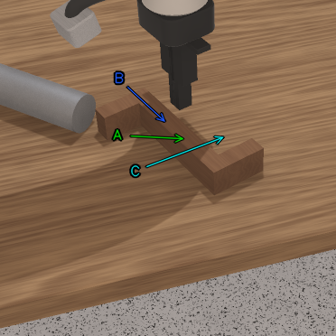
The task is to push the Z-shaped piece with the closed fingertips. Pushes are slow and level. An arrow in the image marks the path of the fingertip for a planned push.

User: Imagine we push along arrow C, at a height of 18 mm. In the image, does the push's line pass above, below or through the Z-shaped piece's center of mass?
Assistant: Below it

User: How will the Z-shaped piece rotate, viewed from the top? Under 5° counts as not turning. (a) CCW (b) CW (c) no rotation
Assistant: a
